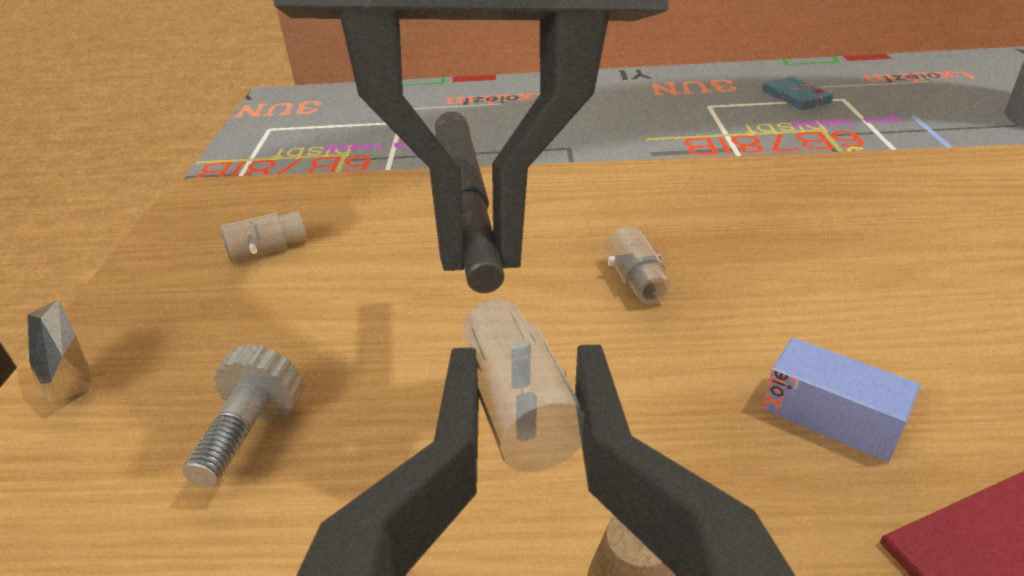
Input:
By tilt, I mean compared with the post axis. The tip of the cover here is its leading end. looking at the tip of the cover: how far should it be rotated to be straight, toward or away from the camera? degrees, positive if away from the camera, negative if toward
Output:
+2°

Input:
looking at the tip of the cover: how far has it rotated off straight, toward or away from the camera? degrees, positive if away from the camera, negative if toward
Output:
-2°

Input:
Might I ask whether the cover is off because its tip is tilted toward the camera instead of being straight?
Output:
Yes

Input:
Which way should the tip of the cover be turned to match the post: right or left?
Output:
Right

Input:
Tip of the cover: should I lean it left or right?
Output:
Right.

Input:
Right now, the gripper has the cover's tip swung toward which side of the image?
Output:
Left

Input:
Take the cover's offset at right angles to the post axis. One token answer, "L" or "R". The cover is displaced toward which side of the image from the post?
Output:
L

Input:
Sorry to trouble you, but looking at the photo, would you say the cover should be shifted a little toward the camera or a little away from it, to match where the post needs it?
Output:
toward
